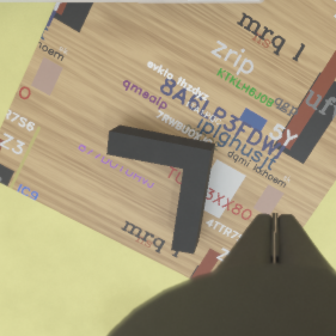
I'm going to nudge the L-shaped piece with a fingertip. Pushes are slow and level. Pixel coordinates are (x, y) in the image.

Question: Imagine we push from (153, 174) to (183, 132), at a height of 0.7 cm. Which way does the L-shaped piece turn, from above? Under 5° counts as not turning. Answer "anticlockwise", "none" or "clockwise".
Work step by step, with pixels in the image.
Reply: In the image, it goes mostly up.
The center of mass is at (176, 177).
The push's line passes left of the center of mass.
Pushing up, left of the center of mass, turns it clockwise.
Answer: clockwise
